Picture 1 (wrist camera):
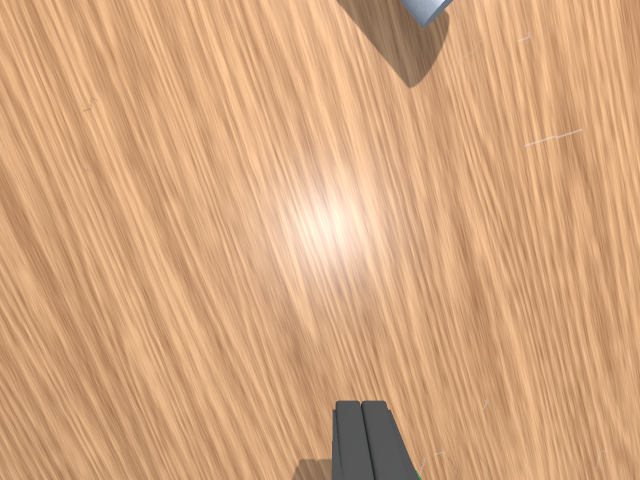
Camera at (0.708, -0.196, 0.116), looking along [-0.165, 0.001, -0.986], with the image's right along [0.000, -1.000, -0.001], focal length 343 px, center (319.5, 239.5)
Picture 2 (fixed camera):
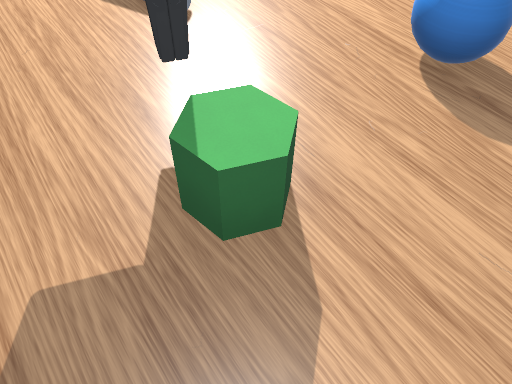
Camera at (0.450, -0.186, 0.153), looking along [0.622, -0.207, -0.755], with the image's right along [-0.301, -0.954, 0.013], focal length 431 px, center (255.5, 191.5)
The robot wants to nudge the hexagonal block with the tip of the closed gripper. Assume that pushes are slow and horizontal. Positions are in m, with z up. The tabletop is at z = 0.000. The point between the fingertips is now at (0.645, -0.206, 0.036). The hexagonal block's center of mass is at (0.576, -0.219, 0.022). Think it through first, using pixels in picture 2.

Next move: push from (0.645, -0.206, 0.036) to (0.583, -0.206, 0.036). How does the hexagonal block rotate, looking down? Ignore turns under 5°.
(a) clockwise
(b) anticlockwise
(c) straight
Center of mass: (236, 162)
Path: (172, 52) to (200, 131)
Looking along the push, its line passes 0.013 m right of the center of mass.
Pushing on the right turns it counterclockwise.
Answer: b
